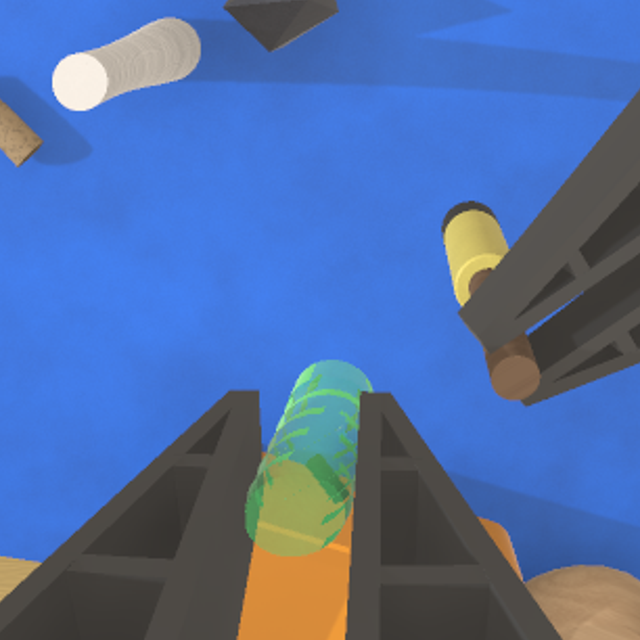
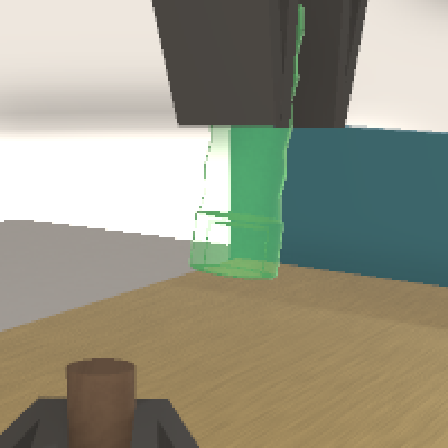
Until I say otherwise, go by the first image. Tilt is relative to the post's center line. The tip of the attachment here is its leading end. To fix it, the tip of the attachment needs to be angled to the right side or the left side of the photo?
It needs to be angled to the left side.
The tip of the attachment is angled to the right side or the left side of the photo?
It is angled to the right side.
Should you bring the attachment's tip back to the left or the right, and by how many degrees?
The left, 4°
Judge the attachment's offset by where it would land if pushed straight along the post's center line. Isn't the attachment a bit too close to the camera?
Yes
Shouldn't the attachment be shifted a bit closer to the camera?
No
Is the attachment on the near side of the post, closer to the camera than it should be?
Yes
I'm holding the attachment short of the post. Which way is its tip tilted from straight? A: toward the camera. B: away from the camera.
B
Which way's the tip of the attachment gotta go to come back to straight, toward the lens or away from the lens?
Toward
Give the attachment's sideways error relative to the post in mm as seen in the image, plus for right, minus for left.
-34.6 mm
